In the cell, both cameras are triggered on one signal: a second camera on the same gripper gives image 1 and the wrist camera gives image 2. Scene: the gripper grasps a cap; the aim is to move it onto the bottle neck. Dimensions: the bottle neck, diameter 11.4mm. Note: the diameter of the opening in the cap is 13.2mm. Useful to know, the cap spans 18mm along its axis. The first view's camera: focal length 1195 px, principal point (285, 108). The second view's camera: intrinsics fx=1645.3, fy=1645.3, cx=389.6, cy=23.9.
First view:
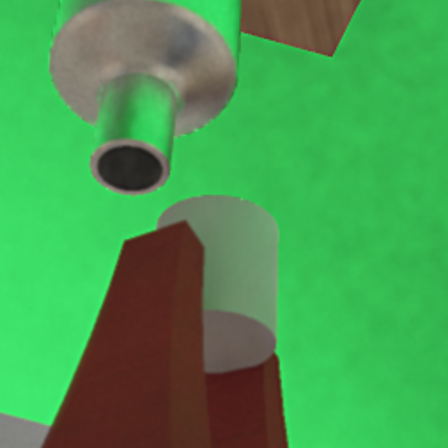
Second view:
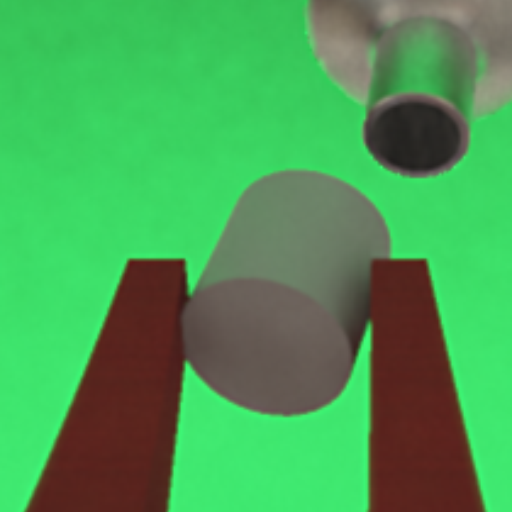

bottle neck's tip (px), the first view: (129, 168)
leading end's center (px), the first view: (217, 228)
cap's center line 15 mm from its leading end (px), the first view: (212, 323)
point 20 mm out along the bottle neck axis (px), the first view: (114, 280)
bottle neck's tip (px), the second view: (416, 137)
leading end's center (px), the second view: (312, 235)
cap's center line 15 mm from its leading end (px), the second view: (272, 329)
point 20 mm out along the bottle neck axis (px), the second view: (399, 269)
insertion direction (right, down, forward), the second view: [0.09, -0.56, 0.82]
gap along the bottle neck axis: 6.0 mm
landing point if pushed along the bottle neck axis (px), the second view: (319, 197)
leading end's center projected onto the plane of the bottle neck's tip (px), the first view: (219, 196)

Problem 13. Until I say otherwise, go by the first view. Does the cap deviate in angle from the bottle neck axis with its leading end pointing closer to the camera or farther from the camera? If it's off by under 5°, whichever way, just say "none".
closer

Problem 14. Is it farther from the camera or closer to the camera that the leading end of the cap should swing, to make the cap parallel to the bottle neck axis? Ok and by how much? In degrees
farther, 8°

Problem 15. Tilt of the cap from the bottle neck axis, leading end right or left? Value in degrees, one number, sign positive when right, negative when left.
-1

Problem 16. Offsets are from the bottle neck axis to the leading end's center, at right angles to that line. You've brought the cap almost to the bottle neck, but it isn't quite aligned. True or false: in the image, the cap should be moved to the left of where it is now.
True

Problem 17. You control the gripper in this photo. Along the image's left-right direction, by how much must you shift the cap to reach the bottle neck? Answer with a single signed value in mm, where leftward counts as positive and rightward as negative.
+13.0 mm

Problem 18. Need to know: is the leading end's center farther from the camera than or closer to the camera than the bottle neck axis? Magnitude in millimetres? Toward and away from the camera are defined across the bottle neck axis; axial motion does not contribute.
farther, 4.1 mm

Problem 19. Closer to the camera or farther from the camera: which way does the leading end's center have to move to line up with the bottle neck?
closer
